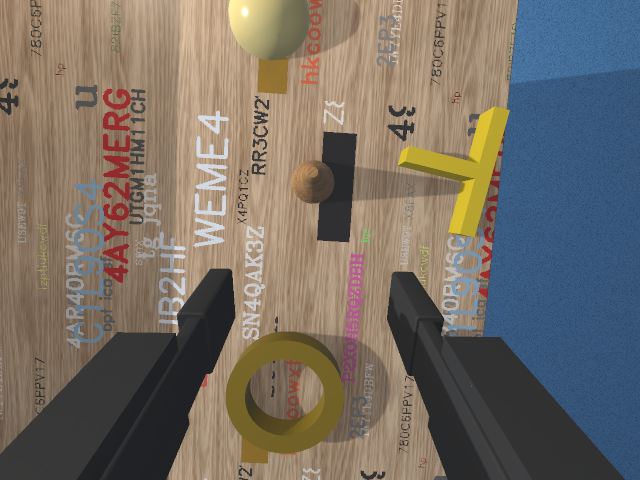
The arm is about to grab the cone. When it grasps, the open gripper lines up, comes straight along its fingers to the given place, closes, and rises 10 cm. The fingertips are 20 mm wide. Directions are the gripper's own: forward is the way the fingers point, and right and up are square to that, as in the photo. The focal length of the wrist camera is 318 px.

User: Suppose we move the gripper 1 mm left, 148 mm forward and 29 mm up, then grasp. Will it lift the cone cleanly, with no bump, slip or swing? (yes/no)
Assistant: yes

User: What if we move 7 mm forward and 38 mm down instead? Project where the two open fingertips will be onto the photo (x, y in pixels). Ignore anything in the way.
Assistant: (243, 358) and (377, 360)

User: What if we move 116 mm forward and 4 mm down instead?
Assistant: (271, 222) and (354, 223)

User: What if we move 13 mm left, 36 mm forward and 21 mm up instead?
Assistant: (221, 217) and (350, 220)

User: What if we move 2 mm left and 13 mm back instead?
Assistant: (221, 312) and (392, 314)

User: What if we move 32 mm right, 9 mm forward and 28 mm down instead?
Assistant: (312, 340) and (447, 341)

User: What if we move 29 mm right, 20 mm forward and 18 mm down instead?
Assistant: (308, 307) and (436, 309)

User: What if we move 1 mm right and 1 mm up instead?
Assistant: (236, 292) and (391, 294)

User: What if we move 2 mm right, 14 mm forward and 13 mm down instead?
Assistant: (247, 304) and (383, 306)
